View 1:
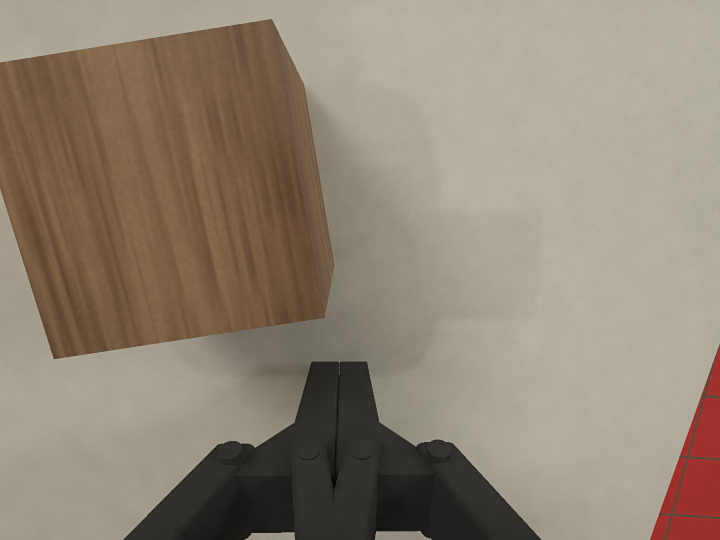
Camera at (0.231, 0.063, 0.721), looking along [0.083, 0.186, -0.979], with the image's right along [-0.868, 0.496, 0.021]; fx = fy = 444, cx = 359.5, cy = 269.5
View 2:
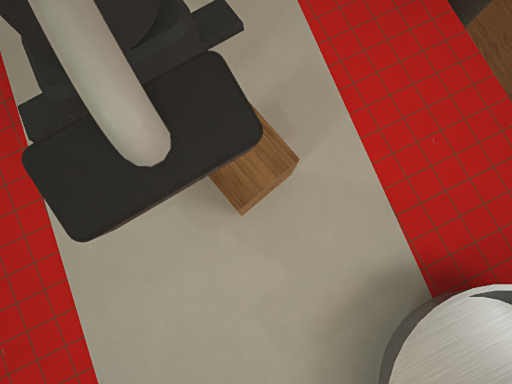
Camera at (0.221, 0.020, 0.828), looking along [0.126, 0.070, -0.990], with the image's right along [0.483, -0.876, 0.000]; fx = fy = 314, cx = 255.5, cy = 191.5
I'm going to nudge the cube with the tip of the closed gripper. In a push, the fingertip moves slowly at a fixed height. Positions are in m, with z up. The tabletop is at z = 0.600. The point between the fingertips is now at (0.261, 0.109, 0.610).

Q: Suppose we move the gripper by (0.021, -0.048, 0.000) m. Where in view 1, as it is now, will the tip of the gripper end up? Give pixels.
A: (172, 271)

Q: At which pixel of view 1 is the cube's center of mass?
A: (202, 195)

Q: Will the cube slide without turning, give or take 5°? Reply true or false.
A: false

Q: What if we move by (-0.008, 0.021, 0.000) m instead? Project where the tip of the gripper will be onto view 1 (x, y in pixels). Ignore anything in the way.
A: (401, 432)
